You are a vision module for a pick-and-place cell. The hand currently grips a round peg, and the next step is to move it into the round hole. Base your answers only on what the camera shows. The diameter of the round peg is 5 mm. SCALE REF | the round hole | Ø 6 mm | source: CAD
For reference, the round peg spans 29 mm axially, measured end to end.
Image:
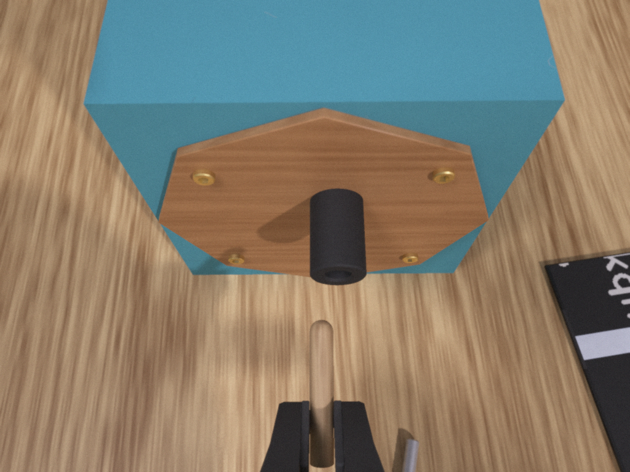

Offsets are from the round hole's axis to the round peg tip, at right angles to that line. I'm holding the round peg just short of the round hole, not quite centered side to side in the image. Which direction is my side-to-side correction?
Rightward.
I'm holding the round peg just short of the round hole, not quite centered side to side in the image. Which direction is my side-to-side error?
Leftward.
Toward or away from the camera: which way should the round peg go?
Away from the camera
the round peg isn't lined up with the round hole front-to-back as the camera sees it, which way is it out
forward, toward the camera
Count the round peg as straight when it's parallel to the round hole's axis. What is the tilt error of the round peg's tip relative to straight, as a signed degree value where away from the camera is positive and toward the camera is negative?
-22°
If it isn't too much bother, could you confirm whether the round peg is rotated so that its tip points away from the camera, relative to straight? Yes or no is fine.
No
